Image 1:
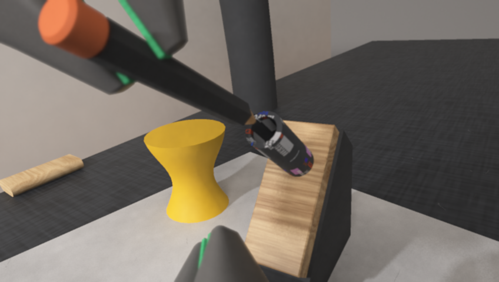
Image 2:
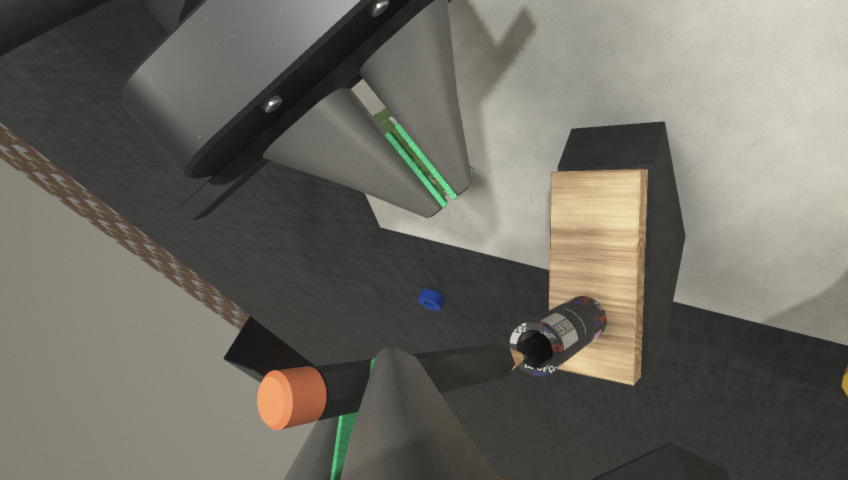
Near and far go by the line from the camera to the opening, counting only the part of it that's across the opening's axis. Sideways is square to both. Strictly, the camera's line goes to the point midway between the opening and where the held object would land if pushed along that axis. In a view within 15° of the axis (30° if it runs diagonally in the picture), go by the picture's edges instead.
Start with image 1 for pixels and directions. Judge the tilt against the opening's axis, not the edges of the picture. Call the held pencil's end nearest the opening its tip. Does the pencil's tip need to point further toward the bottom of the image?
Yes

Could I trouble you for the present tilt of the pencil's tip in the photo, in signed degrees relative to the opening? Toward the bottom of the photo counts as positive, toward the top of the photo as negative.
-6.9°

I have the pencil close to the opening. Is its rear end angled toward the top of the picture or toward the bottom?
Bottom

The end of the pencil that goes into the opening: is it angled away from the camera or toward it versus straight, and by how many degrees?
Away from the camera, 8.6°

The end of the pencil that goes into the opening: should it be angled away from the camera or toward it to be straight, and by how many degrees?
Toward the camera, 8.6°

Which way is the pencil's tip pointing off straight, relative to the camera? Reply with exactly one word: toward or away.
away
